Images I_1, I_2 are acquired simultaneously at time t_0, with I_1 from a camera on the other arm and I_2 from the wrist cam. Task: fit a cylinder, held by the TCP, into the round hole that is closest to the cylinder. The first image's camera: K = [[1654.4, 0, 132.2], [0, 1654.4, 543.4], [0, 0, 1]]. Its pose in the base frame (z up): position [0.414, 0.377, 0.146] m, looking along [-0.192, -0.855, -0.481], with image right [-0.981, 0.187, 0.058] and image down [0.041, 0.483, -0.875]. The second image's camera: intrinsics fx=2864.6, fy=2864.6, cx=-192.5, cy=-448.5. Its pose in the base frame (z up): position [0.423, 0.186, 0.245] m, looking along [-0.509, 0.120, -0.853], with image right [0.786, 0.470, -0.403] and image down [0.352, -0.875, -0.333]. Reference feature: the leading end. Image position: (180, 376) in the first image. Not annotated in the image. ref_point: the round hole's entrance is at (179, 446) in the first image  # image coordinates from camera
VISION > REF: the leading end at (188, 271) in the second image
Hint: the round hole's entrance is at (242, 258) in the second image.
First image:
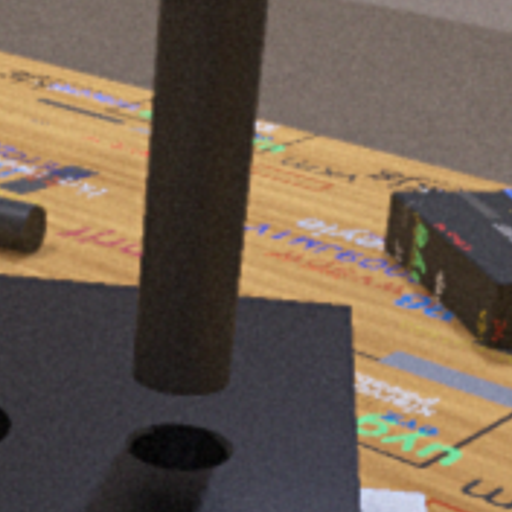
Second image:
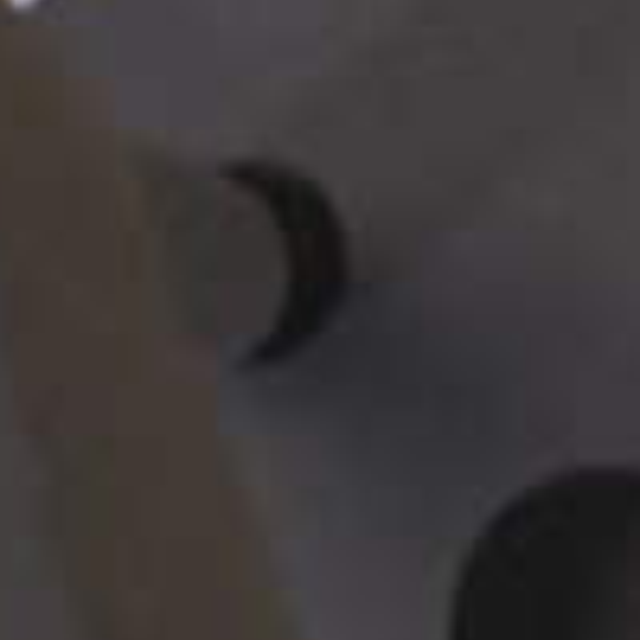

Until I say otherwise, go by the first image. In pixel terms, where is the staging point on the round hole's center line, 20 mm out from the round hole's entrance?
(190, 306)
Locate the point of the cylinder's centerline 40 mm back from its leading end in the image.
(207, 72)
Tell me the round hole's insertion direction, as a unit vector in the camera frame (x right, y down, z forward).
[-0.06, 0.87, 0.48]
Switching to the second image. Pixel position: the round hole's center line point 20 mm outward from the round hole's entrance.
(154, 219)
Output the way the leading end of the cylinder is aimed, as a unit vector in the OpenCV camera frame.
[0.42, 0.33, 0.85]
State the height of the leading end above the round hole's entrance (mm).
9.2 mm
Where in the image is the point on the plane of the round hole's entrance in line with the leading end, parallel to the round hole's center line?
(228, 287)
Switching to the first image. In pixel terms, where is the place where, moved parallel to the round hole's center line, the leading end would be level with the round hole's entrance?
(176, 439)
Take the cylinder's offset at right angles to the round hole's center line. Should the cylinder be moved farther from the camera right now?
No
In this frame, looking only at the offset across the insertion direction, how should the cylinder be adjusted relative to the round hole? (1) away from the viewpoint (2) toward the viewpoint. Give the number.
2
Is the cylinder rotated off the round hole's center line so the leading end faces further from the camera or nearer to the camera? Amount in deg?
nearer, 0.9°
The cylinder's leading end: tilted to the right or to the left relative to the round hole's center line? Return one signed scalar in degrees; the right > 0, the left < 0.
-0.5
